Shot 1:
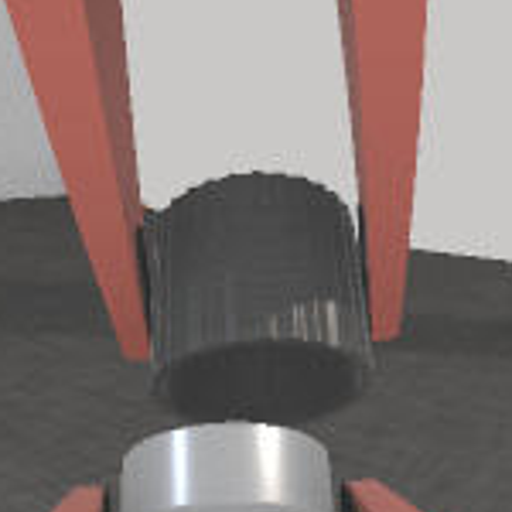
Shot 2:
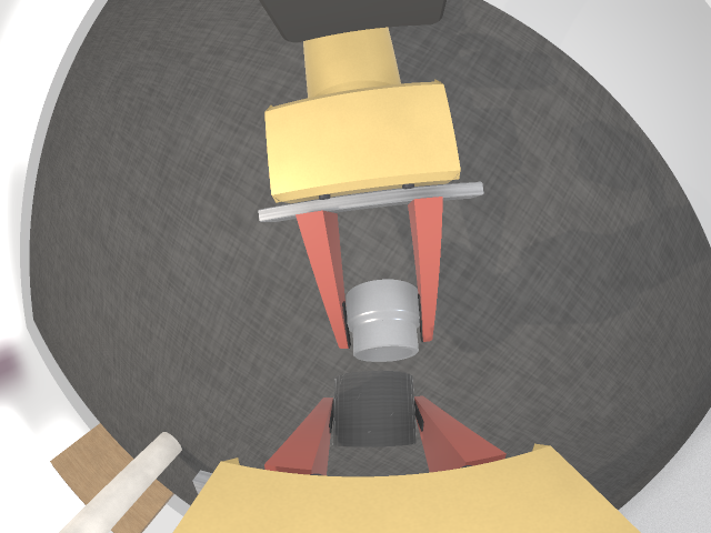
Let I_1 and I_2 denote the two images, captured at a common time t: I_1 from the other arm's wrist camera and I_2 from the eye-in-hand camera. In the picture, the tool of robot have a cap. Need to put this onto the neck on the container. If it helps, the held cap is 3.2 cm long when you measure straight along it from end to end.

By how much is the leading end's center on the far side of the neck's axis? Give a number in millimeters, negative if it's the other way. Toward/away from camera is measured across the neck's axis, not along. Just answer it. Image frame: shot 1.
-1.2
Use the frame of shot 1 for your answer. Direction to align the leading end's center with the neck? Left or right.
Left
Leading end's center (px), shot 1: (262, 390)
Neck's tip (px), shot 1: (225, 462)
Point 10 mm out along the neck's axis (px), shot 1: (223, 407)
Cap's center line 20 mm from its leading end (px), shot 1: (257, 289)
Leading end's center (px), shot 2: (373, 379)
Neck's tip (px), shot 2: (386, 354)
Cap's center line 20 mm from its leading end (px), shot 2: (374, 420)
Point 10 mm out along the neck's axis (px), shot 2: (387, 374)
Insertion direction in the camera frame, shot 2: [-0.02, -0.84, 0.54]
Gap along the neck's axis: 12.3 mm
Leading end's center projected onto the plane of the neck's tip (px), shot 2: (372, 355)
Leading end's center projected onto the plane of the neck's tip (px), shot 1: (266, 457)
